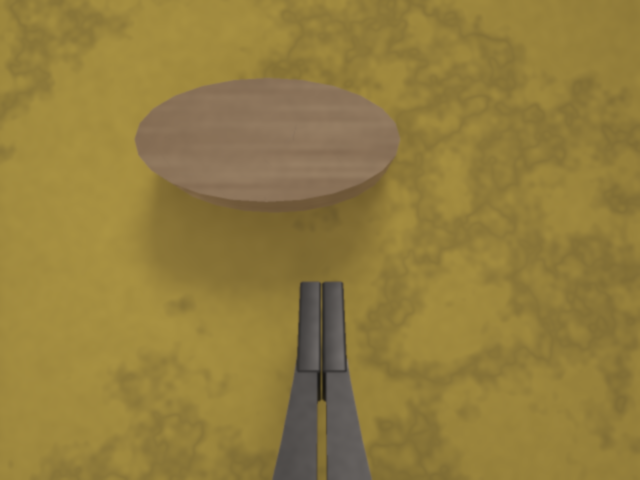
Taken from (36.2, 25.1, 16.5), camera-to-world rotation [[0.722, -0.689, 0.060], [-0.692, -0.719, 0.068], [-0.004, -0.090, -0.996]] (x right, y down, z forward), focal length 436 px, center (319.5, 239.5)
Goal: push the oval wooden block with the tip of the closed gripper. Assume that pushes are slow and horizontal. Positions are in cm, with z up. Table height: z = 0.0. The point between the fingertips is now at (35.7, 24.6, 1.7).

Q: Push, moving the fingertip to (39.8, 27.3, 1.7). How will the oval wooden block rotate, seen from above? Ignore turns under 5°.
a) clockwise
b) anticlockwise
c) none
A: b

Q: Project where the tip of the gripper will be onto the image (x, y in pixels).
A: (353, 159)

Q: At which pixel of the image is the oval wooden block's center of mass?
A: (271, 149)
